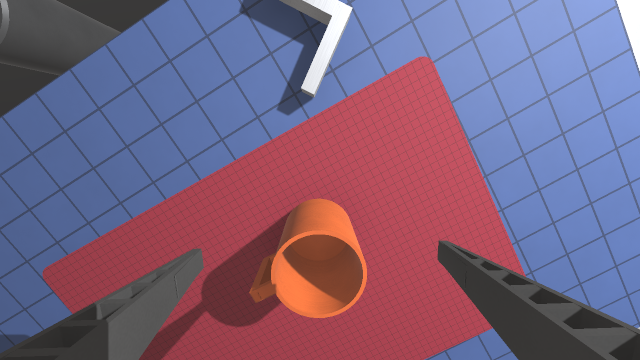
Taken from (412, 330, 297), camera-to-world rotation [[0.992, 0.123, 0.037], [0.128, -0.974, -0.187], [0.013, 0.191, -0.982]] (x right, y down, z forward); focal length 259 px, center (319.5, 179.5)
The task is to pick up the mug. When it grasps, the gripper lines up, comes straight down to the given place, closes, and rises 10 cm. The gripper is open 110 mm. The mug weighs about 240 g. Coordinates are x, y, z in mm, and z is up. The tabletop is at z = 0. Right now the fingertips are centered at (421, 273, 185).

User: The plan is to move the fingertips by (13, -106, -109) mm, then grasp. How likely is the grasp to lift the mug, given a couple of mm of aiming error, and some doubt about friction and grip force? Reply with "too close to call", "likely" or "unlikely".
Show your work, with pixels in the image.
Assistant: Open fingertips: (260, 305) and (375, 301)
Their height above the table: 76 mm
Way in: clear.
The fingers overlap it by 23 mm from their tips.
They meet a corner or a slope.
That's too steep for friction to hold.
Answer: unlikely

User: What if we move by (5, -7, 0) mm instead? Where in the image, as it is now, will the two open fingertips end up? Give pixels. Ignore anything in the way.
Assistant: (212, 272) and (444, 264)

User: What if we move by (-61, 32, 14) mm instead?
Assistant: (27, 182) and (316, 173)

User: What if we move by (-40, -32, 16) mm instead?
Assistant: (87, 334) and (347, 325)

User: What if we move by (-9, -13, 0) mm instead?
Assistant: (182, 281) and (413, 273)

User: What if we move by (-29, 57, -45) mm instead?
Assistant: (190, 126) and (376, 121)

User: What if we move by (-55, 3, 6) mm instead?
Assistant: (70, 244) and (323, 235)

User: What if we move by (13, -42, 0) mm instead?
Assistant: (225, 339) and (445, 331)
